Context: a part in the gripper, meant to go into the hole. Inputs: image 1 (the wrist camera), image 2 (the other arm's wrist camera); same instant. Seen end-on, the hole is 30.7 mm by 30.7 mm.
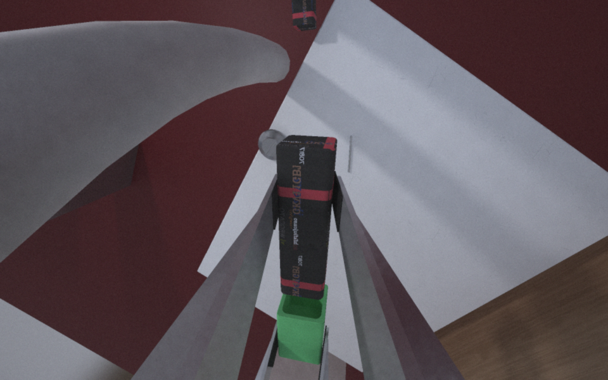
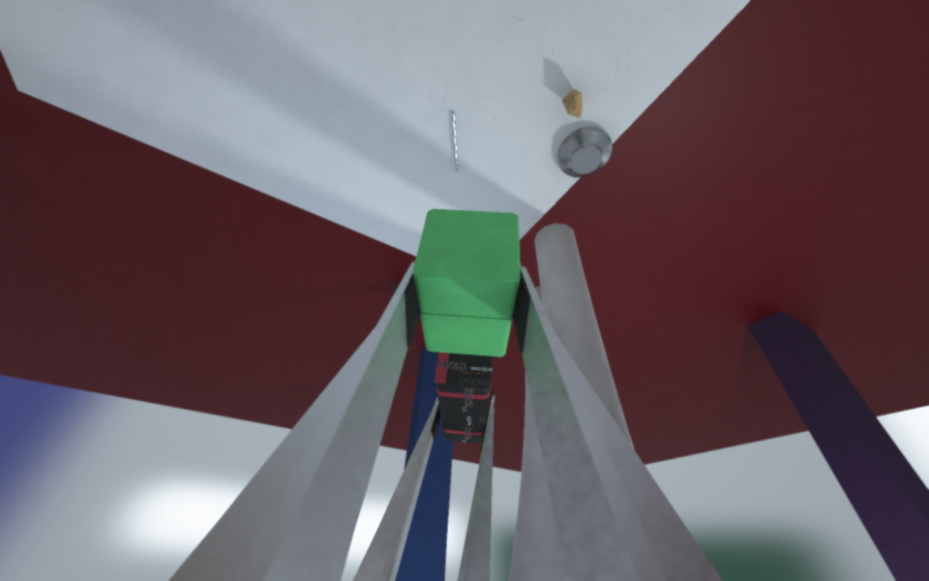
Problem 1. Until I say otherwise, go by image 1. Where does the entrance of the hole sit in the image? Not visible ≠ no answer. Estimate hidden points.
x=304, y=298
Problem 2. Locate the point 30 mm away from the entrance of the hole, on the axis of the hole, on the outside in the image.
x=304, y=271
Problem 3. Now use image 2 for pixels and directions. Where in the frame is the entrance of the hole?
x=468, y=321
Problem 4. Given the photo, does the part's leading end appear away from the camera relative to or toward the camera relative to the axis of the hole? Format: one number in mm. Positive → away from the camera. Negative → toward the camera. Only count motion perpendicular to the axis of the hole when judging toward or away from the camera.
-7.0
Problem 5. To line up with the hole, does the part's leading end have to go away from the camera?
yes
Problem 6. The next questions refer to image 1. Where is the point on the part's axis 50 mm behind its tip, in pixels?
x=306, y=223
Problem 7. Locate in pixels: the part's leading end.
x=304, y=280
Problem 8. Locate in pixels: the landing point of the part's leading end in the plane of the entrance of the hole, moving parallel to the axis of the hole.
x=303, y=306
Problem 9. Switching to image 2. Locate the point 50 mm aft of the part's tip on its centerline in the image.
x=464, y=396
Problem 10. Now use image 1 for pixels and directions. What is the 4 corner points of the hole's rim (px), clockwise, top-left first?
x=290, y=281, x=324, y=286, x=320, y=319, x=280, y=312
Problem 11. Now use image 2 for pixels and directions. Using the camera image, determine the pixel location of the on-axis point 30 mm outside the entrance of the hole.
x=467, y=351
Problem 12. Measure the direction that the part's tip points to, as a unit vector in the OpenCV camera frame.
[0.00, -0.63, -0.78]
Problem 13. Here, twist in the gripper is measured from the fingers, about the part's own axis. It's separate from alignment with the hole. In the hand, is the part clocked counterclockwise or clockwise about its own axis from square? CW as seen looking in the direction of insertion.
clockwise
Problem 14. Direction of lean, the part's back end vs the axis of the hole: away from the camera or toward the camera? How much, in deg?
0°
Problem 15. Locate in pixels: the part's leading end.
x=464, y=360
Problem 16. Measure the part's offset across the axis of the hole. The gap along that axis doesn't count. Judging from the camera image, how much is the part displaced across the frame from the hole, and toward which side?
1.6 mm toward the left
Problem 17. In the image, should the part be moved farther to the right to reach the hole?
Yes
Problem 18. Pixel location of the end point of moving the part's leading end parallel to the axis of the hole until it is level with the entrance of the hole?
x=464, y=333
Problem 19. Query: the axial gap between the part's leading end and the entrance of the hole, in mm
28.2 mm
